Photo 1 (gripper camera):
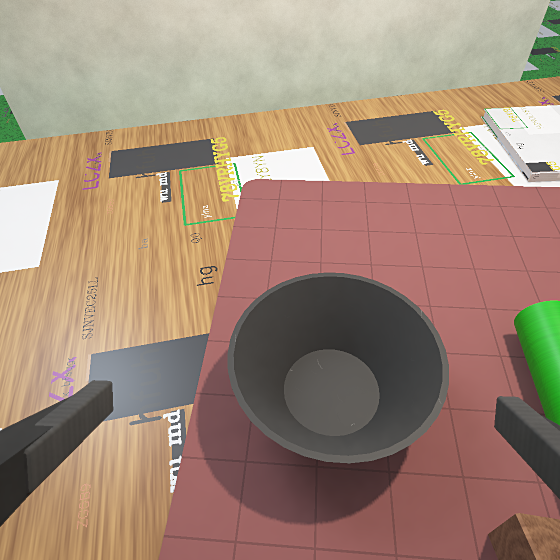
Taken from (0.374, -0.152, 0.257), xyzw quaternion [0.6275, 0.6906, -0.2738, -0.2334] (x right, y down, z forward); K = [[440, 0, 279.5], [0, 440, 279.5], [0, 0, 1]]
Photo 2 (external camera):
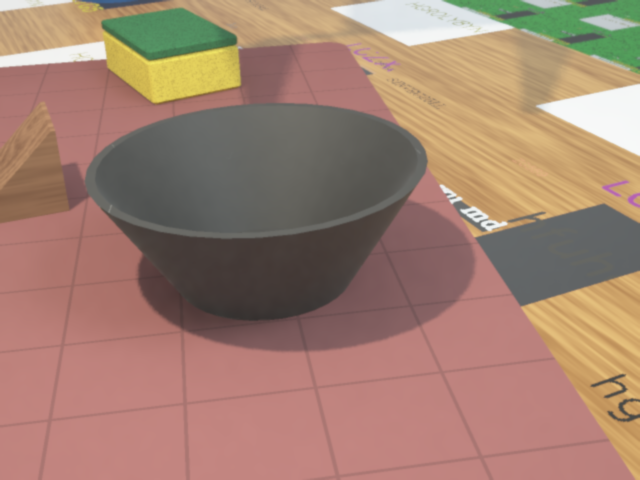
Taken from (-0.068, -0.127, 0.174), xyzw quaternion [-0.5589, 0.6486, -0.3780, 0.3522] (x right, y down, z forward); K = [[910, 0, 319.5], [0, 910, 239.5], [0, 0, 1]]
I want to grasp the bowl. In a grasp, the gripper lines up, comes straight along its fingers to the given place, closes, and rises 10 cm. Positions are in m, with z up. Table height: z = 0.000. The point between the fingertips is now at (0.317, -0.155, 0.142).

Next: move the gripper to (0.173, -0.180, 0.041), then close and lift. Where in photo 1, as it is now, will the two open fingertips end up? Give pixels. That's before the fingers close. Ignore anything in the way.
(198, 270) and (357, 274)

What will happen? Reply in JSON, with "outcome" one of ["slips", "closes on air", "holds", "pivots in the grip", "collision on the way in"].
{"outcome": "collision on the way in"}

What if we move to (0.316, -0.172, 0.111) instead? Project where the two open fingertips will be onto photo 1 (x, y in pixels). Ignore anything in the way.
(93, 435) and (408, 449)

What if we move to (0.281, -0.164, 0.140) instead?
(129, 303) and (442, 312)
